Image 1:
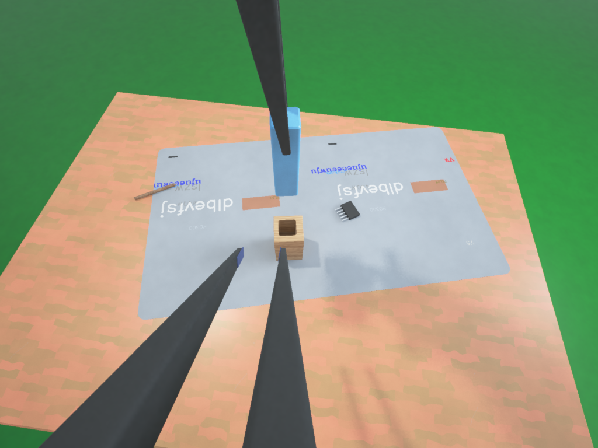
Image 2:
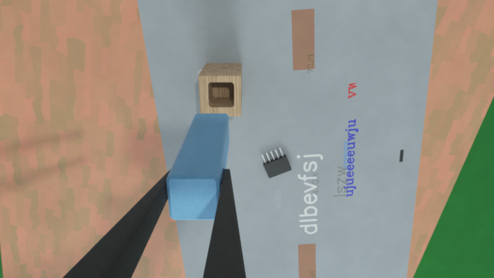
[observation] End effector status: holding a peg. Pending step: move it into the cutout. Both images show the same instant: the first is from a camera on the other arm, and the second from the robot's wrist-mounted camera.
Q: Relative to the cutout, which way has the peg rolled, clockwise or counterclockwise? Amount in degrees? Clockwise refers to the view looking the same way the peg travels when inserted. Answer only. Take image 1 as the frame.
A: 0 degrees
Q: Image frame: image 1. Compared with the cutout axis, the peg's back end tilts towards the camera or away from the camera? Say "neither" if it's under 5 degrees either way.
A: neither
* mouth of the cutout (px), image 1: (287, 227)
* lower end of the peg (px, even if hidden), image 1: (286, 187)
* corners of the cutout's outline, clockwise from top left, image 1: (278, 220), (295, 219), (296, 235), (278, 236)
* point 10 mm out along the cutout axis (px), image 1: (287, 223)
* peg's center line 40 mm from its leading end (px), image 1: (285, 159)
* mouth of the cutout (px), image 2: (221, 95)
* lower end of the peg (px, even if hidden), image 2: (212, 128)
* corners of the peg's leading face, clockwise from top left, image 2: (196, 114), (226, 114), (227, 142), (197, 142)
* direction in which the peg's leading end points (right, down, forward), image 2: [0.00, -0.37, 0.93]
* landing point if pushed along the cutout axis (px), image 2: (221, 95)
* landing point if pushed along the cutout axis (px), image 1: (287, 227)
